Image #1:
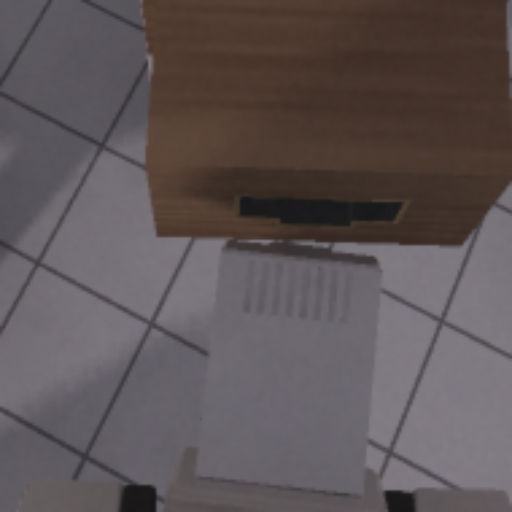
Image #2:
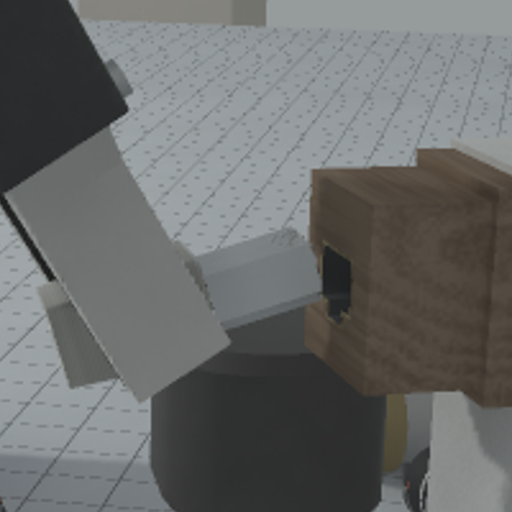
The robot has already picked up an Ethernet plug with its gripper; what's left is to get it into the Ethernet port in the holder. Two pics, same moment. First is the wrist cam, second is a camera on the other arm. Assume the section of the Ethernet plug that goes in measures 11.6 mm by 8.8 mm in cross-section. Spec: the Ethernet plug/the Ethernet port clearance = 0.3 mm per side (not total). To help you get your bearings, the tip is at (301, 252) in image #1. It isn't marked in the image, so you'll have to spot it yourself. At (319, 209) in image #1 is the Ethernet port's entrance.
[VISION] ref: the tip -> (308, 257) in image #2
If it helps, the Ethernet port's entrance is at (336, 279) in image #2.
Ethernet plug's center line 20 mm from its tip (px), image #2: (166, 302)
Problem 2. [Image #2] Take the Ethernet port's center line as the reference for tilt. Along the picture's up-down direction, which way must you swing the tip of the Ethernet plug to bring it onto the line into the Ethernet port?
Downward
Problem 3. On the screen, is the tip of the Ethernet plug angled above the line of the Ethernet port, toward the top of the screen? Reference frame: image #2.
Yes
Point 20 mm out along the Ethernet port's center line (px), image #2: (192, 284)
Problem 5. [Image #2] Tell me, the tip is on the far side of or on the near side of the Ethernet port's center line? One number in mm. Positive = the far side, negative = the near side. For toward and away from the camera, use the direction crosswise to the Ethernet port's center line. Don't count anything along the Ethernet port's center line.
0.7
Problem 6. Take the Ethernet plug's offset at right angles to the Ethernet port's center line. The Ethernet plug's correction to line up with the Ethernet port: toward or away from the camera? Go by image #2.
Toward
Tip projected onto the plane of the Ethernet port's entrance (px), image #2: (334, 256)
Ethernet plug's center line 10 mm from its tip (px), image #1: (286, 400)
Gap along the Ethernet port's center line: 3.7 mm
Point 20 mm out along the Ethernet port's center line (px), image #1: (315, 509)
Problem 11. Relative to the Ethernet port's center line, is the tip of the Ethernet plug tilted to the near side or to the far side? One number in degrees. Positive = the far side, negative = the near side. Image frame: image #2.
-8
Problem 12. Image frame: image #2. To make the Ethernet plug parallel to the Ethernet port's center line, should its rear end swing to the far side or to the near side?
Near side
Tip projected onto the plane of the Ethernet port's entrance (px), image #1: (302, 200)
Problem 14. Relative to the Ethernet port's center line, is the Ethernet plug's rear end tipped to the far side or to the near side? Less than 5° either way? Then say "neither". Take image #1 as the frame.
Far side
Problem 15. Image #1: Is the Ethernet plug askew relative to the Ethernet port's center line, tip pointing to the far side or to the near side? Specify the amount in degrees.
16° to the near side
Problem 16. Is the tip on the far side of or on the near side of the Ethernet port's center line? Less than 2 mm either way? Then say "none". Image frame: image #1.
Near side
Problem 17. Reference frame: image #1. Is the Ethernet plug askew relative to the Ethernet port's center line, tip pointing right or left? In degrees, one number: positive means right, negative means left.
5
